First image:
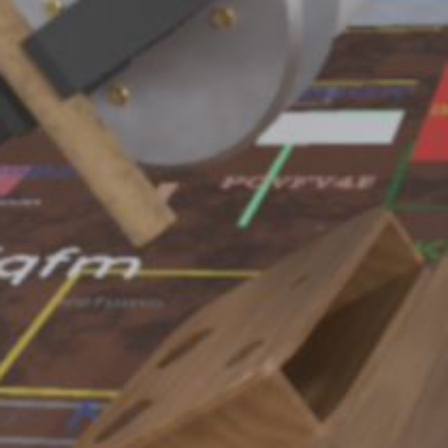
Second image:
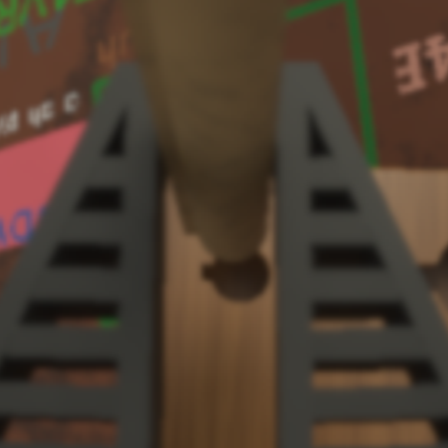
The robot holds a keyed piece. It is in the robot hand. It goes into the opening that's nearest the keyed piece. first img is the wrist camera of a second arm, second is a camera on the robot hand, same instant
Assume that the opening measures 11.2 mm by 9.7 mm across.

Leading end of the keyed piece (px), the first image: (154, 235)
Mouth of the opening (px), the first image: (243, 353)
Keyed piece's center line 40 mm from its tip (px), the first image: (28, 70)
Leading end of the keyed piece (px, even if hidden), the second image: (232, 227)
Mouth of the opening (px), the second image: (240, 273)
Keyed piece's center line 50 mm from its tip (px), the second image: (224, 100)
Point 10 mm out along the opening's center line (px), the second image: (240, 261)
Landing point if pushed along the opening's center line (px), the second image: (234, 269)
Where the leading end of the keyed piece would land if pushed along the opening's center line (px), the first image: (245, 353)
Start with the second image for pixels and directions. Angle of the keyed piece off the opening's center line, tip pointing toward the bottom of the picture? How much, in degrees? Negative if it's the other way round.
0
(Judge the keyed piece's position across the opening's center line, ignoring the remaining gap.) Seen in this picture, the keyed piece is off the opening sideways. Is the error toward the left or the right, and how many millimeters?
Toward the left, 1 mm
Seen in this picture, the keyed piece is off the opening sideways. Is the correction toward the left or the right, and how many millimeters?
Toward the right, 1 mm
